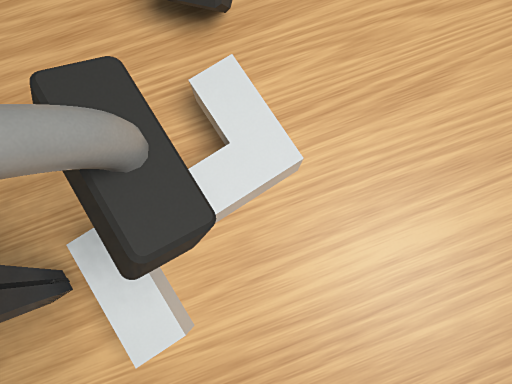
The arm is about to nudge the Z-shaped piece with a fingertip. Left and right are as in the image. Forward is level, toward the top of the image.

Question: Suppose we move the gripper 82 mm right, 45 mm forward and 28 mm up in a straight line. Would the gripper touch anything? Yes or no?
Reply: Yes
